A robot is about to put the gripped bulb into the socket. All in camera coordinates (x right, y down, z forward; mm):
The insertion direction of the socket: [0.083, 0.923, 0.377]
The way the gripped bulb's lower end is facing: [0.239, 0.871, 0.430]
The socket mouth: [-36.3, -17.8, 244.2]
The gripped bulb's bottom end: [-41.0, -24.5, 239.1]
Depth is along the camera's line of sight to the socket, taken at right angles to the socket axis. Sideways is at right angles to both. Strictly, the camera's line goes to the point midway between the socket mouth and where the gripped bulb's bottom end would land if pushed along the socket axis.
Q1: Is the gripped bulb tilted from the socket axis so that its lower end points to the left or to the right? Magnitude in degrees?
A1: right, 9.7°
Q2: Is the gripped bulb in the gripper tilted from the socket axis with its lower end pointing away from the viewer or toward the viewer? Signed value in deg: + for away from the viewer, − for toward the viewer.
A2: 2.2
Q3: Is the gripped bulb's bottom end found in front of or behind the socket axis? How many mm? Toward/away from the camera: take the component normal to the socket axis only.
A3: in front, 1.4 mm
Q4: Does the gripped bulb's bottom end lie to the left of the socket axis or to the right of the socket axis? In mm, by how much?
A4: left, 4.3 mm
